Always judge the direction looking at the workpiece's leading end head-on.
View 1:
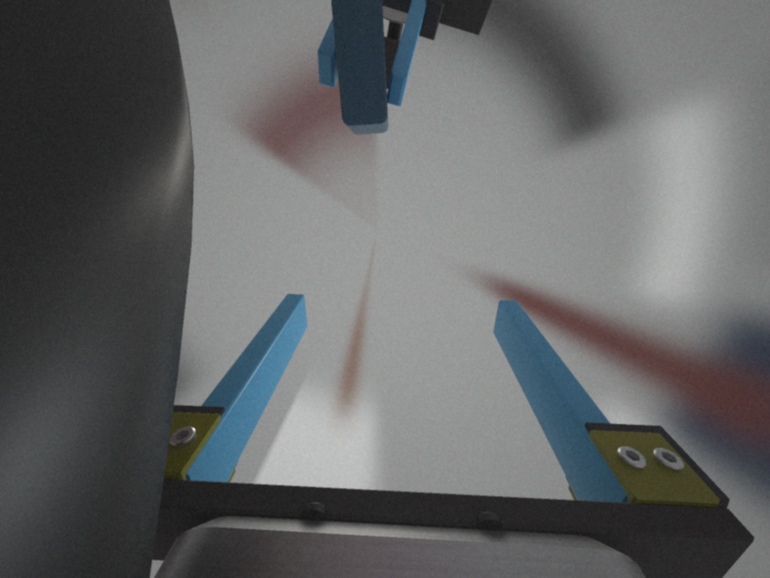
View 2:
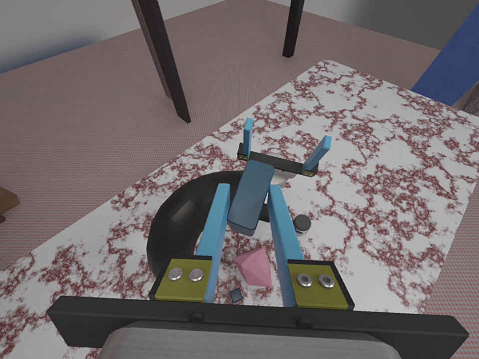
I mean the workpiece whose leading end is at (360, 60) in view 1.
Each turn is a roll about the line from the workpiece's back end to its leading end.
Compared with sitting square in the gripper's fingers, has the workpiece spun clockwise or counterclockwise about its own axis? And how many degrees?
17° counterclockwise
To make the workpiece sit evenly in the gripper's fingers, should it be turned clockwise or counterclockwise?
clockwise
